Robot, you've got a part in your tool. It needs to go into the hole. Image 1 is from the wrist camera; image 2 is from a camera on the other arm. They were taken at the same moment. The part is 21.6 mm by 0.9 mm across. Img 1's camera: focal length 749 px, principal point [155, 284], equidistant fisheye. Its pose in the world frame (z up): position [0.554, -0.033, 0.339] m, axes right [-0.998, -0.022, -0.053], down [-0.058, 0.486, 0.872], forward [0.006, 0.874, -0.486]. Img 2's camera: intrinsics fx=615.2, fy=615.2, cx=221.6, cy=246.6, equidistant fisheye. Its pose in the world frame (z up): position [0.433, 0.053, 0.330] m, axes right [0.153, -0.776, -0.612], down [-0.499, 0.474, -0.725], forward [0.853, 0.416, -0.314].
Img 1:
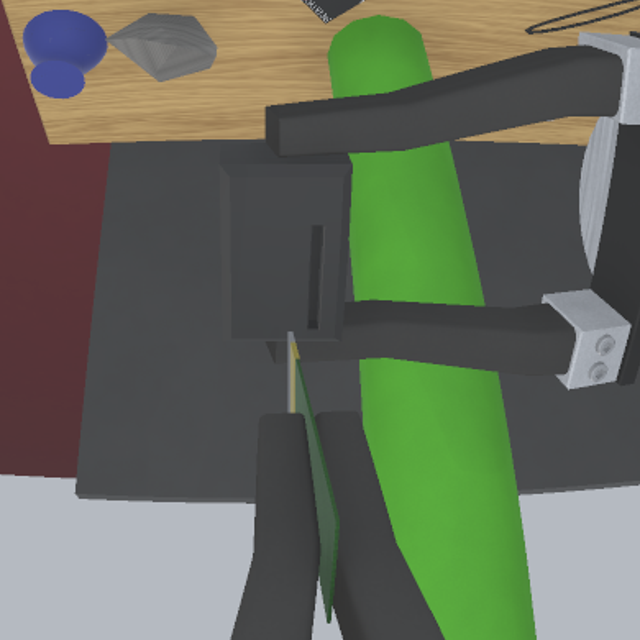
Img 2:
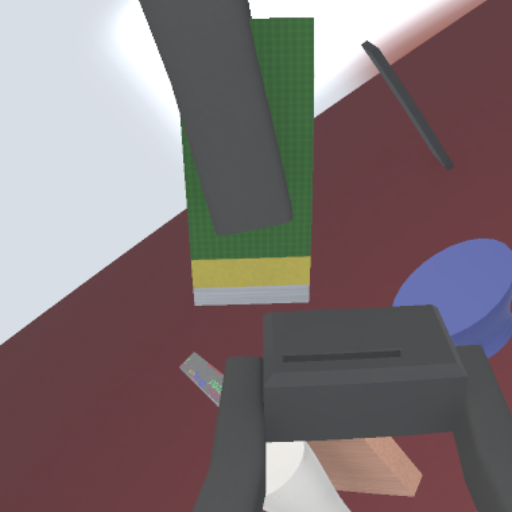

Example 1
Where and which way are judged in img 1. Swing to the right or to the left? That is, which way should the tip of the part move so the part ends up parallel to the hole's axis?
Right
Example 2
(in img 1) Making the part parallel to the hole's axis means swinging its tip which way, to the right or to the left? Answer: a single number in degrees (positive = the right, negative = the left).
+4
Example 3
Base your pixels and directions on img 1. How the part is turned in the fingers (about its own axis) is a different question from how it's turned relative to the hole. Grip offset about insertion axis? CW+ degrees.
-2°
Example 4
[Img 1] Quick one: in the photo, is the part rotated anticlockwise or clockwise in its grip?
It's rotated anticlockwise in its grip.
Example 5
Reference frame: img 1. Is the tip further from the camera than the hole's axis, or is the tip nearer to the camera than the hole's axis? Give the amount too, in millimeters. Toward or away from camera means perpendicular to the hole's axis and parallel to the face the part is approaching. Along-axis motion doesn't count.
Further, 16.1 mm
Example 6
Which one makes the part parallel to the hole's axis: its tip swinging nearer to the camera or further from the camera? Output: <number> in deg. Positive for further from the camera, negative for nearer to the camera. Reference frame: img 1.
-1
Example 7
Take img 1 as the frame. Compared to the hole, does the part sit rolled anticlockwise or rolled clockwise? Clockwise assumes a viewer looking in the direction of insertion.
Anticlockwise
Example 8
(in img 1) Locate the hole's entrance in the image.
[315, 280]
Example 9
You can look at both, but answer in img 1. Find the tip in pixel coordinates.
[290, 379]
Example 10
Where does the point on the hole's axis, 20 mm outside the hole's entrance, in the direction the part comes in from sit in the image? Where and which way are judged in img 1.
[325, 331]
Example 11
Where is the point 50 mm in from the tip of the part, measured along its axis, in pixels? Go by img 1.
[330, 563]
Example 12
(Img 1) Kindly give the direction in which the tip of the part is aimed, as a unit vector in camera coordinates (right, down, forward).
[0.03, -0.42, 0.91]
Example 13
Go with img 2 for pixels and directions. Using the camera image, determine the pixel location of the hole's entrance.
[343, 355]
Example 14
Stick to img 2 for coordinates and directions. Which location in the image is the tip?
[251, 302]
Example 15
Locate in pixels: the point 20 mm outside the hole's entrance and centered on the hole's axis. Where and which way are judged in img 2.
[346, 261]
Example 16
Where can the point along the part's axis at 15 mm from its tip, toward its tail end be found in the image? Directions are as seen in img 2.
[250, 232]
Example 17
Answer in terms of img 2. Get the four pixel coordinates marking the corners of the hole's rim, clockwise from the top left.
[283, 354], [401, 349], [403, 355], [283, 361]
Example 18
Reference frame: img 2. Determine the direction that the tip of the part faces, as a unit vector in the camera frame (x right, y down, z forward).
[0.04, 0.87, 0.50]
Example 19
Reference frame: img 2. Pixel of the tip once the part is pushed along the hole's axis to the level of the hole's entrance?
[254, 344]
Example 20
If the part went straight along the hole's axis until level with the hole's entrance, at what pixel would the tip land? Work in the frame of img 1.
[288, 353]
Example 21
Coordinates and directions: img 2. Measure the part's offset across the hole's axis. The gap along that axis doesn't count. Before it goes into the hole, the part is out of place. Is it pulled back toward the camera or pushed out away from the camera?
Pushed out
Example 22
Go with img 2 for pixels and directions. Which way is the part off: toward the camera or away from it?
Away from the camera, 4.3 mm.
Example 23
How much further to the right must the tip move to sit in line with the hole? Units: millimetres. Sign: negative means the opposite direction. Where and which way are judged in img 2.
+17.3
